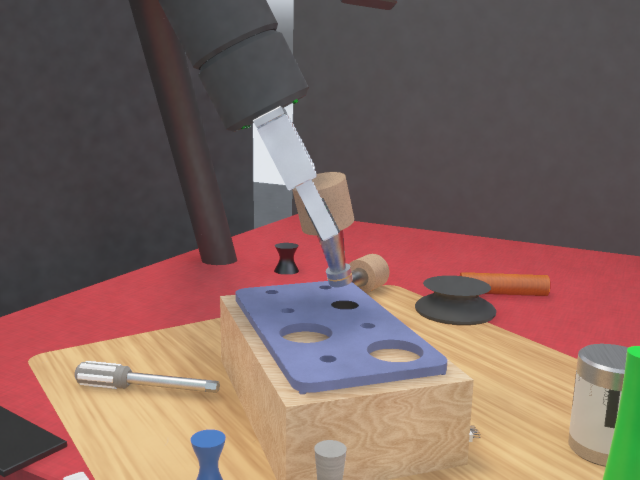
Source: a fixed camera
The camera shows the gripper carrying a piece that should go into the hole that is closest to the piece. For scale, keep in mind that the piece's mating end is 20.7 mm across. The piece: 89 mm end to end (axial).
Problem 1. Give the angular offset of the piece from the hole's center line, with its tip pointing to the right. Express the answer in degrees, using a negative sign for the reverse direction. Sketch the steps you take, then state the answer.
Tip at (340, 281)
50 mm back along its center line: (328, 226)
If it were straight, that would be at (342, 223)
The difference has a component of 13.4 px to the left
At about 1.23 px/mm, that's 13.4 / 1.23 = 10.9 mm
Its tail end leans asin(10.9 / 50) = 13° that way, so its tip points to the right
Final answer: +13
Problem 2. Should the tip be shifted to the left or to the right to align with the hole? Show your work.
Tip at (340, 281), hole at (344, 304)
Gap along the axis ≈ 21.7 mm
Pushed straight in, it lands at (340, 306)
Its miss has a component of 4.6 px to the left
Scale that way ≈ 1.19 px/mm
Offset = 4.6 / 1.19 = 3.9 mm
Final answer: right
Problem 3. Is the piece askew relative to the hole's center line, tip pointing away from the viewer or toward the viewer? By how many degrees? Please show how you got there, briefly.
If it were straight, the piece would be seen about 73° from end-on
It's seen about 64° from end-on
Its tail end leans 73 - 64 = 9° toward the viewer, so its tip points away from the viewer
Final answer: 9° away
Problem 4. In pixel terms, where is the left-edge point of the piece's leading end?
(329, 283)
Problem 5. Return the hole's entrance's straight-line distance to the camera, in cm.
57.5 cm
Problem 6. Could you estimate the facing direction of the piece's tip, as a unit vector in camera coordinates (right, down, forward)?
[0.21, 0.91, 0.37]
